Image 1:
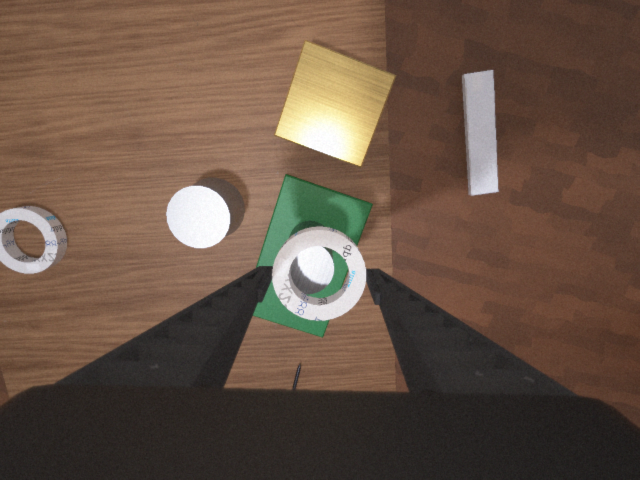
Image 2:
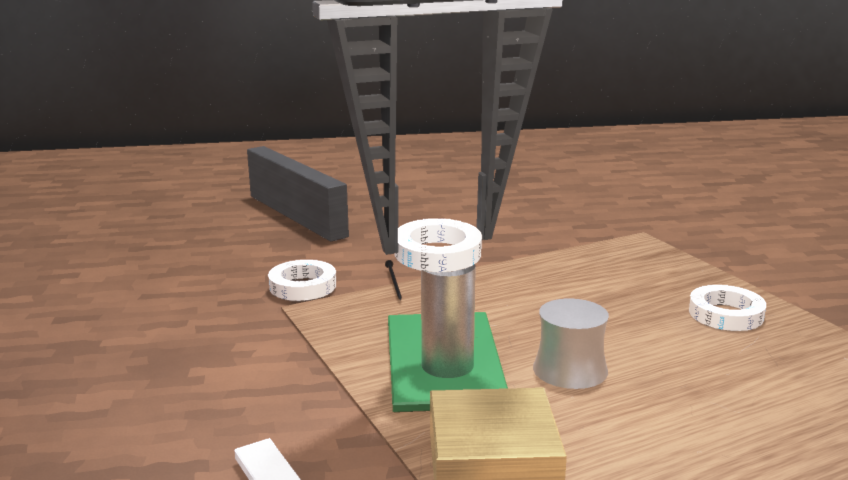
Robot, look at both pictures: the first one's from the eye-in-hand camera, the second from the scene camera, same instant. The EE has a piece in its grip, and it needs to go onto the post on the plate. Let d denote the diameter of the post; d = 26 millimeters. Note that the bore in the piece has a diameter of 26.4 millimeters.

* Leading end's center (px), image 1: [319, 270]
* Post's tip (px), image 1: [306, 268]
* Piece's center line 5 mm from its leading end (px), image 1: [319, 273]
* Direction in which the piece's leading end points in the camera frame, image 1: [0.00, -0.18, 0.98]
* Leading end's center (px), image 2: [437, 253]
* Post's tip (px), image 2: [448, 265]
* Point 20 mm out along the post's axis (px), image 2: [448, 225]
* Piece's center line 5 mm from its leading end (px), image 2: [437, 244]
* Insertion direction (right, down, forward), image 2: [0.01, 0.93, 0.36]
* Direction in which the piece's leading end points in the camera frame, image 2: [-0.01, 0.92, 0.40]
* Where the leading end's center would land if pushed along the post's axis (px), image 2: [437, 268]
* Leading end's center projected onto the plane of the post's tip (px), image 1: [319, 265]
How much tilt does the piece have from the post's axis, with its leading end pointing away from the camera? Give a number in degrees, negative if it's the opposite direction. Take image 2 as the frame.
+2
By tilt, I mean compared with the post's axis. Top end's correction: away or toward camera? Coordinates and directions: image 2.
away
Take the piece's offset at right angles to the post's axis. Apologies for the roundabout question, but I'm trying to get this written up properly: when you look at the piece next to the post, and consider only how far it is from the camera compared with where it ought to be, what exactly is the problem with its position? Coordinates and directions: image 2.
It's too close to the camera
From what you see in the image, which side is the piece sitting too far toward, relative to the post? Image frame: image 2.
The left
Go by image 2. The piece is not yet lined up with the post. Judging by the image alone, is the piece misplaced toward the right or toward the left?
Toward the left
